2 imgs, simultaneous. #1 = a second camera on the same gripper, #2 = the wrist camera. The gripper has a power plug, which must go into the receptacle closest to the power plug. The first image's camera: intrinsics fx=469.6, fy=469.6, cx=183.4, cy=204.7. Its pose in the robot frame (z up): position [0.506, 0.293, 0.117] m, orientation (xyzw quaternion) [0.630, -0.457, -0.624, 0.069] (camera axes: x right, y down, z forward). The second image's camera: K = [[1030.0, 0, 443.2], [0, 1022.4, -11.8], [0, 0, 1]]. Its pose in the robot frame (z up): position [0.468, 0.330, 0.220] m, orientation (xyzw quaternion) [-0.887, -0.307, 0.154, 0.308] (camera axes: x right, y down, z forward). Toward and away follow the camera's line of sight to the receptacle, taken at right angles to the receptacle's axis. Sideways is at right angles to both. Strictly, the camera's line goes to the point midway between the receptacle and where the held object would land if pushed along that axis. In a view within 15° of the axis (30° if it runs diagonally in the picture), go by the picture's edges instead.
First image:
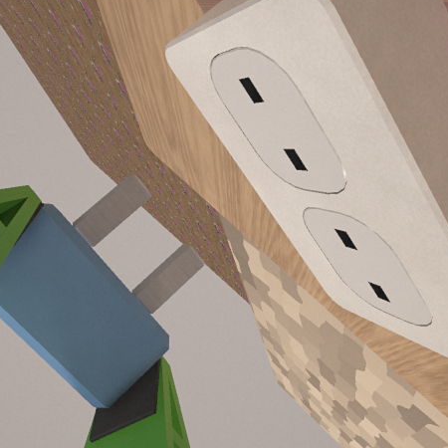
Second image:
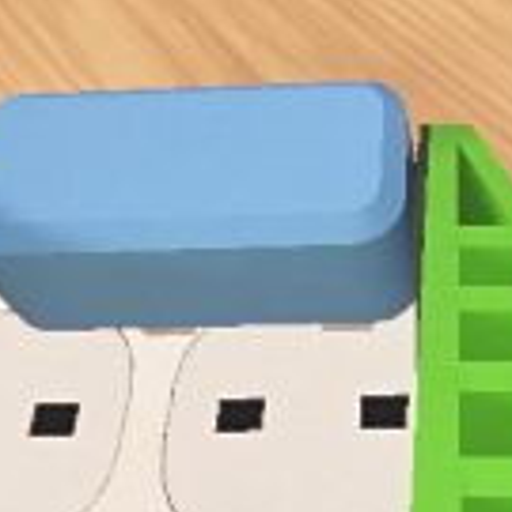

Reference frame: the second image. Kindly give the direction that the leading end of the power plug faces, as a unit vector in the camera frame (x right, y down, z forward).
[0.07, 0.64, 0.76]

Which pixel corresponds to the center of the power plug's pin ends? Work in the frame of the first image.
x=169, y=219

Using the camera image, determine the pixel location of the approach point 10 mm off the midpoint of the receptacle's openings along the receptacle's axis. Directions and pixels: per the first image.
x=246, y=151

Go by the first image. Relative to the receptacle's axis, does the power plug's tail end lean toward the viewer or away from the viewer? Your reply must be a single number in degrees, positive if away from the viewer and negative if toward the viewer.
0

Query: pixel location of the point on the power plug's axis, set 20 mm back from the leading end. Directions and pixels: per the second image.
x=223, y=248

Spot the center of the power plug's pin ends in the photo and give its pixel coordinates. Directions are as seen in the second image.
x=261, y=319

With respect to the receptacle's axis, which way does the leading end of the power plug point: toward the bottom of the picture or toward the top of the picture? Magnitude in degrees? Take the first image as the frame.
down, 1°

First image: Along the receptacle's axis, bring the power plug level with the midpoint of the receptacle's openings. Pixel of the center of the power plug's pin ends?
x=273, y=125

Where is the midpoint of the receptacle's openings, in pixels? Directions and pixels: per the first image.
x=274, y=126

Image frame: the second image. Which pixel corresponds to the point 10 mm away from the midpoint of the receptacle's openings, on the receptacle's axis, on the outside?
x=299, y=390

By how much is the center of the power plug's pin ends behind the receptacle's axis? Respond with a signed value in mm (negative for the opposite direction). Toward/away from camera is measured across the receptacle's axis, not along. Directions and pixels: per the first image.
-0.1

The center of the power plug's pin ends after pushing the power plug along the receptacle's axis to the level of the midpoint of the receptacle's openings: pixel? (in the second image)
x=313, y=413

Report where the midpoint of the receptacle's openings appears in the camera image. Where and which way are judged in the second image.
x=312, y=413

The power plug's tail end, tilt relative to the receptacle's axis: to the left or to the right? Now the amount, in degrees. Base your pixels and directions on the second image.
0°

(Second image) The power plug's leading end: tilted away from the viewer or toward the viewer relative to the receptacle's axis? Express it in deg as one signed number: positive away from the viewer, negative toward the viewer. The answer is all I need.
0
